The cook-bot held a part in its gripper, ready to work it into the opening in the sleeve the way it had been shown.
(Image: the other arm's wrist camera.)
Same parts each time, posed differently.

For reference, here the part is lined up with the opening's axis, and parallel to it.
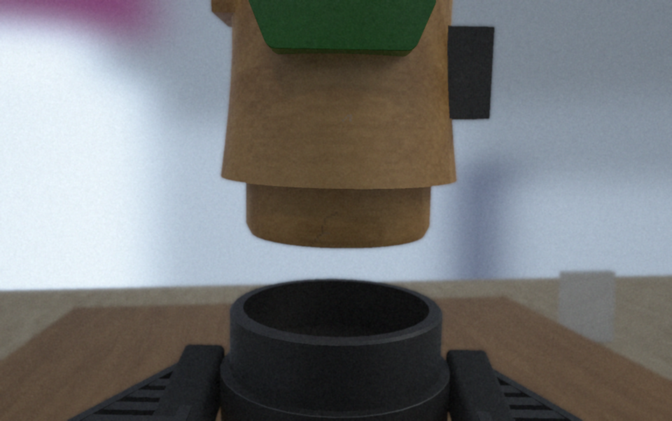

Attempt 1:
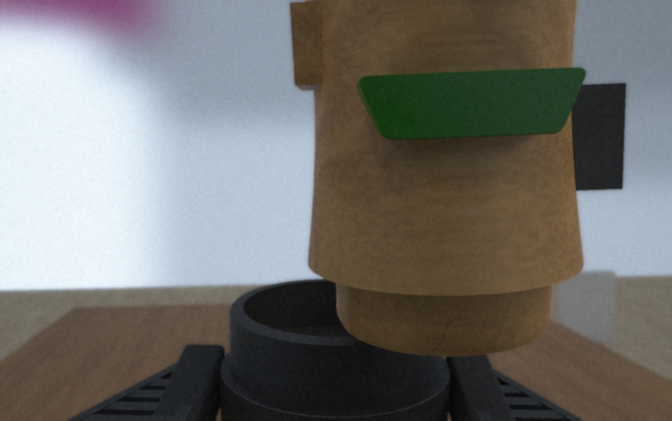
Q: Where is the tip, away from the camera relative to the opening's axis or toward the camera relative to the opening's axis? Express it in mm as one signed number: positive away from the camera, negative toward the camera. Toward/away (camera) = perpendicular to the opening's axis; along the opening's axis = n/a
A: -11.3
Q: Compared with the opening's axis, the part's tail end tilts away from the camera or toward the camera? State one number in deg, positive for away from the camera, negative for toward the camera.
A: -0.7
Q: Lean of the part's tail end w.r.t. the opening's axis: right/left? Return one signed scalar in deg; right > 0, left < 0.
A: -3.2
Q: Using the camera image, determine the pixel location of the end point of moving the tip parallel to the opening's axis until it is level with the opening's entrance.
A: (440, 334)

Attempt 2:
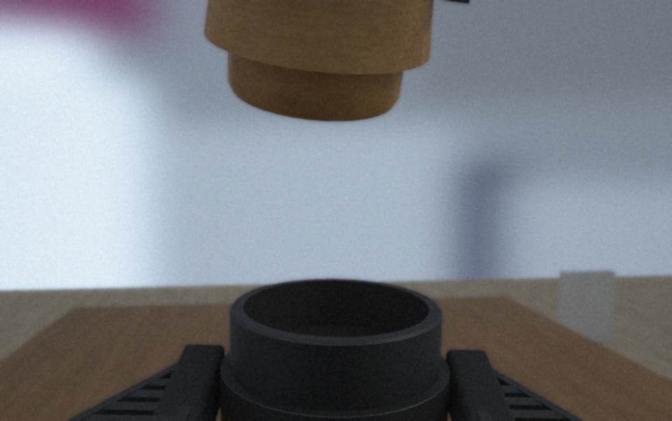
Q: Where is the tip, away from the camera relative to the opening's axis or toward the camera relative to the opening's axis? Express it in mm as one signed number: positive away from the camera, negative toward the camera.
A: 8.9
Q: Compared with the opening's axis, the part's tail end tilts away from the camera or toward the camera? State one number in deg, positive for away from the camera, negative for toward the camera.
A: -20.9
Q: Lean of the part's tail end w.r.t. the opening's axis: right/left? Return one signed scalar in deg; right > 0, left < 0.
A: 4.9
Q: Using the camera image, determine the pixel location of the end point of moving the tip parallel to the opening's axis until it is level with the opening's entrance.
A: (311, 288)

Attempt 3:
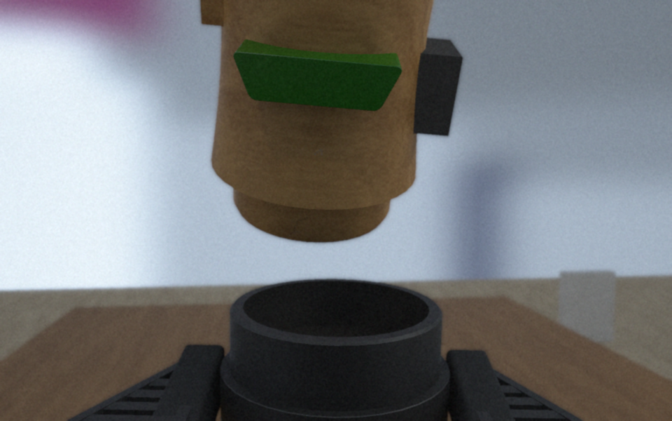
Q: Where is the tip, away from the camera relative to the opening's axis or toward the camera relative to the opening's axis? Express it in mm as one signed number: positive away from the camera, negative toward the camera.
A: 15.6
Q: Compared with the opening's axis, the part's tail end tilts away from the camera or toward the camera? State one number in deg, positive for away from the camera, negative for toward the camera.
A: -19.7
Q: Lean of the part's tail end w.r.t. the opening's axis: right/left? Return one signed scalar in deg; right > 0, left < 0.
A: 3.5
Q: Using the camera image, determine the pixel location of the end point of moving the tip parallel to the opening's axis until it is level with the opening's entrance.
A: (310, 278)

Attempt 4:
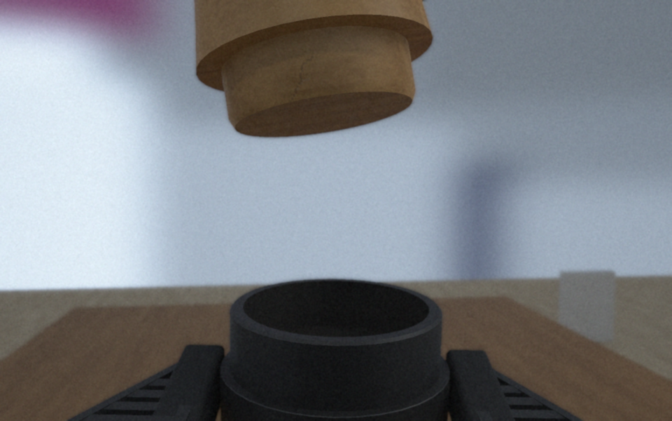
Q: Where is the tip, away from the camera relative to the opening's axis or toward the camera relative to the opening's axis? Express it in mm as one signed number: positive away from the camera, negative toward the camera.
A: -0.5
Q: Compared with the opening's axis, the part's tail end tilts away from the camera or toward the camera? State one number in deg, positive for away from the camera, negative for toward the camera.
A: 10.9
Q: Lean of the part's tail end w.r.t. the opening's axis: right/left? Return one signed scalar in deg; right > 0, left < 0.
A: -9.8
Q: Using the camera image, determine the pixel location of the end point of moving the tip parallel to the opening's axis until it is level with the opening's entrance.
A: (321, 305)

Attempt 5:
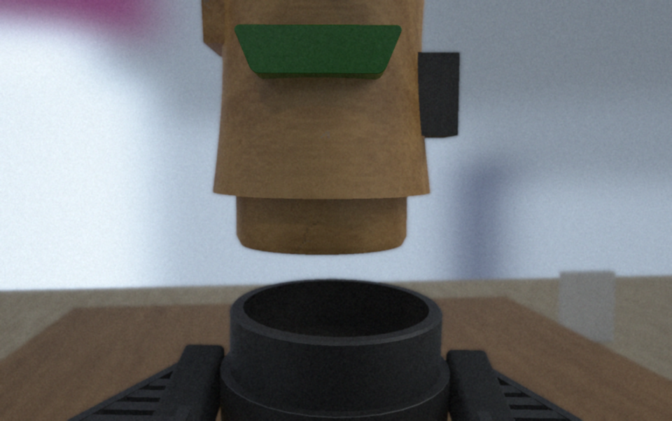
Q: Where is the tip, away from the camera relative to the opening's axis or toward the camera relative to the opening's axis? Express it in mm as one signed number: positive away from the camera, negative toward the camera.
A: 6.3
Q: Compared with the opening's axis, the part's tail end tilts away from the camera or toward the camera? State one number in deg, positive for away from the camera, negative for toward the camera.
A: 3.0
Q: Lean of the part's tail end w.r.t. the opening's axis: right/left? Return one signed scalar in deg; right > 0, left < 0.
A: -0.7
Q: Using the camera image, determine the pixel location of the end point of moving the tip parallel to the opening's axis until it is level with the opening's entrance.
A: (321, 292)

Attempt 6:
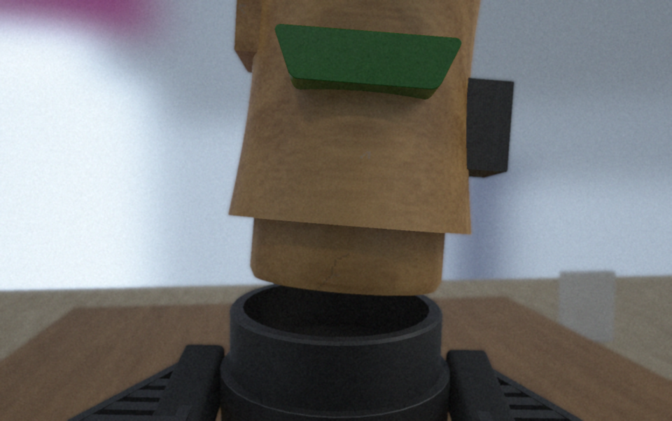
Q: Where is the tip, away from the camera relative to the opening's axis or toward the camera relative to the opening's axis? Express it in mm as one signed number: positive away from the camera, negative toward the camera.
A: -5.1
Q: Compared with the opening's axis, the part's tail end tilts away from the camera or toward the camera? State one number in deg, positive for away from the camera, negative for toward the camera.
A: 8.9
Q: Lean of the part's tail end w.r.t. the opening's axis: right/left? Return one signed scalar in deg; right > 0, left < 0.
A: 3.4
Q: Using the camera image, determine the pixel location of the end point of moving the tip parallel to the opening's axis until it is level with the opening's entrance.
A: (343, 315)

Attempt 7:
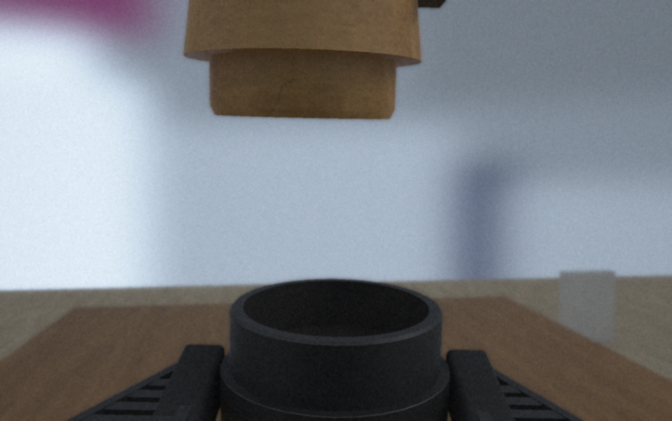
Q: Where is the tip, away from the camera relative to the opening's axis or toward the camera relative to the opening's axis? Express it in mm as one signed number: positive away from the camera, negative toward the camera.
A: 1.9
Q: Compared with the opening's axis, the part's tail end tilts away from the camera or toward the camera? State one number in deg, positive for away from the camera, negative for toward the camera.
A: -1.5
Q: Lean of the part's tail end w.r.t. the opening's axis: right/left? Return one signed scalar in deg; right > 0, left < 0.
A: 0.2
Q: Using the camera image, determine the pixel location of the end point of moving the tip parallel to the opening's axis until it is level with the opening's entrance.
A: (301, 300)
